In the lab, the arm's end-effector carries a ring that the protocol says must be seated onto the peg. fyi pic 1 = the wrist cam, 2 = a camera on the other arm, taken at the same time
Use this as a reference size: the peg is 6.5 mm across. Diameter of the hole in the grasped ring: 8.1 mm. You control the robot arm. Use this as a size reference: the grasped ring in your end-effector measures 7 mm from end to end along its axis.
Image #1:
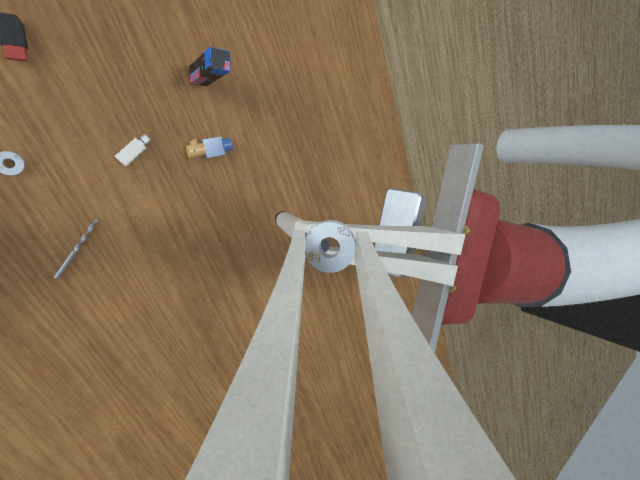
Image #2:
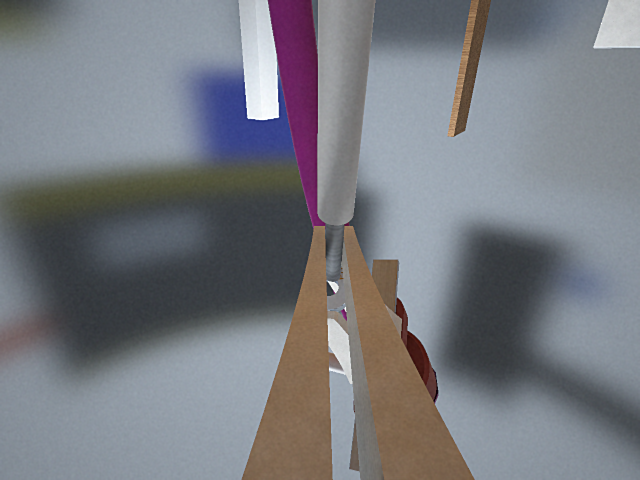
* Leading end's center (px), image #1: (331, 244)
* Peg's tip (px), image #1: (322, 245)
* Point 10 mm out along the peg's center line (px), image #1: (329, 249)
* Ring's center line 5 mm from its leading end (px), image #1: (329, 246)
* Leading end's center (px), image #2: (328, 286)
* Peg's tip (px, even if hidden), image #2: (332, 276)
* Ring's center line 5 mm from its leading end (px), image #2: (329, 289)
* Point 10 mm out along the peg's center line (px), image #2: (331, 290)
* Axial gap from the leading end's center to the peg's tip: 3.4 mm
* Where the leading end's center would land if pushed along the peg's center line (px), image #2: (328, 280)
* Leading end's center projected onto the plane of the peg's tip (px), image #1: (328, 243)
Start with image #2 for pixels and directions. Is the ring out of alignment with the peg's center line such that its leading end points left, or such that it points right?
Left
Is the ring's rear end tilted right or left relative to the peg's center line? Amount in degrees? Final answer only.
4° right
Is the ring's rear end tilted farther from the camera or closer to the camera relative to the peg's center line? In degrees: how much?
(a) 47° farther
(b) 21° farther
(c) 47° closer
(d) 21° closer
b
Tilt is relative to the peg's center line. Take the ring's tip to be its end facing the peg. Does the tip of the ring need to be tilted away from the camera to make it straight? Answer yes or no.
yes
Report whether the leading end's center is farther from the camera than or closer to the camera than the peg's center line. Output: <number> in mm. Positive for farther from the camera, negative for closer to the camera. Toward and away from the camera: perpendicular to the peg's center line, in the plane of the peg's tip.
-2.4
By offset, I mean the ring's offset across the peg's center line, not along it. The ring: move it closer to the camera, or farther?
Farther
